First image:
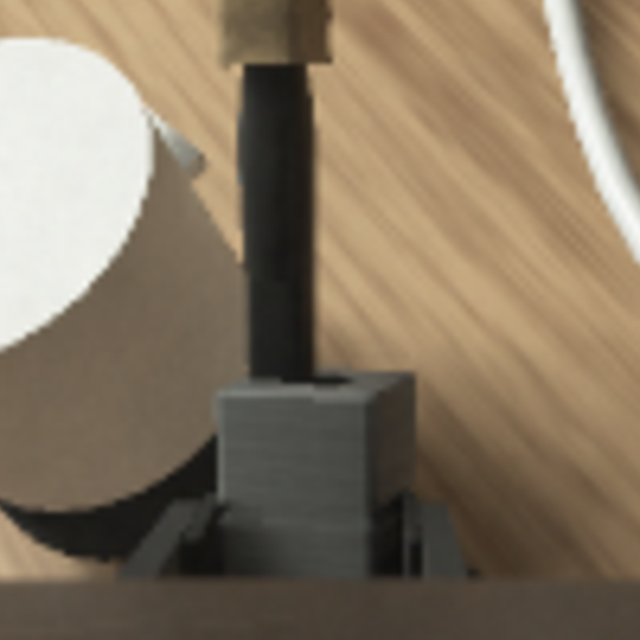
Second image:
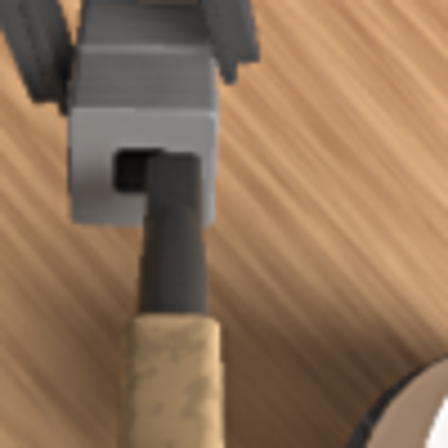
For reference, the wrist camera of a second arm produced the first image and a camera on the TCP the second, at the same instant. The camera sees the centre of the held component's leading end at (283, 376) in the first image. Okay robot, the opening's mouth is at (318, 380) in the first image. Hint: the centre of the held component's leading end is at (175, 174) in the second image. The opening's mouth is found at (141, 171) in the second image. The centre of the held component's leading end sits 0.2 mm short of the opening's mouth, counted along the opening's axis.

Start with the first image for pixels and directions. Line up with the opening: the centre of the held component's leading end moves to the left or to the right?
Right
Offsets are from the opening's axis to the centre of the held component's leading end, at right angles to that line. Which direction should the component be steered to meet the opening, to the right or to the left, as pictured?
It should be steered to the right.
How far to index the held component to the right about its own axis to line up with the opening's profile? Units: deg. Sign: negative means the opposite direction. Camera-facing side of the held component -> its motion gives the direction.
-2.5
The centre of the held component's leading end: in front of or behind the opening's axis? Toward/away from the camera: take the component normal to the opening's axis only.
Behind
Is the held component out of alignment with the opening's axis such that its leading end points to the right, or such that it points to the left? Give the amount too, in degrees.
0.4° right
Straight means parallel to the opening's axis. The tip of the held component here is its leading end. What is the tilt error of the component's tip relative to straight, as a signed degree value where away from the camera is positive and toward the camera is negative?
+1.7°
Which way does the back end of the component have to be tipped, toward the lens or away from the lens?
Away from the lens
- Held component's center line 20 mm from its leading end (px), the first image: (277, 162)
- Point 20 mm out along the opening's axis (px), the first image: (315, 165)
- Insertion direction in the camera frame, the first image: [0.01, 0.98, 0.19]
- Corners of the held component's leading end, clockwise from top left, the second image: (146, 151), (202, 151), (202, 196), (148, 196)
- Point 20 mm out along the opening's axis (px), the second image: (136, 303)
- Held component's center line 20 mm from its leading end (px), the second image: (172, 301)
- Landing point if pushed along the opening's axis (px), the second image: (175, 172)
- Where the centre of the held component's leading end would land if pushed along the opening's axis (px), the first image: (283, 379)
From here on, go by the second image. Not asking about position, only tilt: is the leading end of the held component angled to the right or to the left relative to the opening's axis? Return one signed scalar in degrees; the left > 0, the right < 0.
-0.1
